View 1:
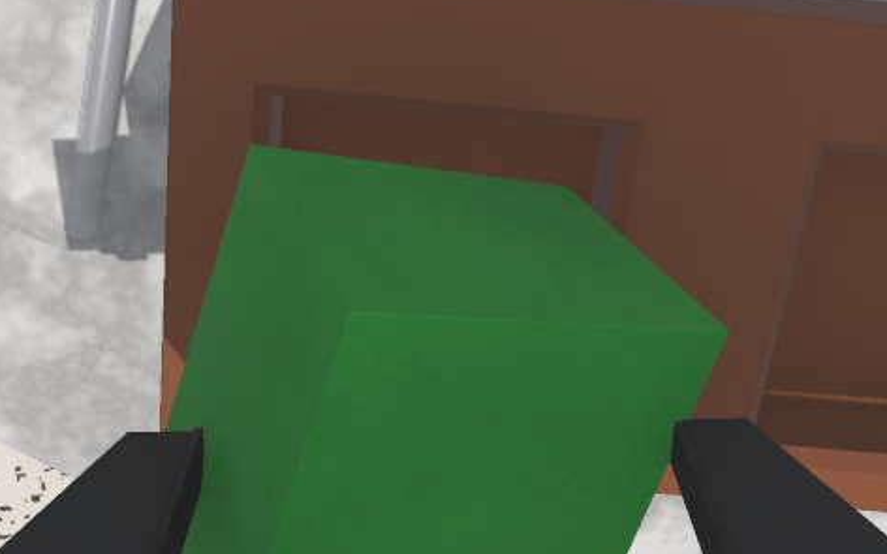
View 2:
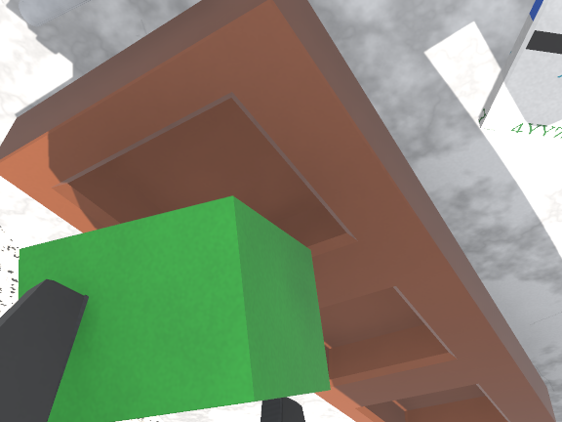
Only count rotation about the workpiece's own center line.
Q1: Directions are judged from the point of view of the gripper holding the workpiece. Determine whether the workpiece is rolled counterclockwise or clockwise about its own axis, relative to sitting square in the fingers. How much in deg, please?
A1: Clockwise, 21 degrees

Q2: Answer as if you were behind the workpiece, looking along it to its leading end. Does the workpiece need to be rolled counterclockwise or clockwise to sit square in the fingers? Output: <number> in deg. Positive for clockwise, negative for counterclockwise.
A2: -21
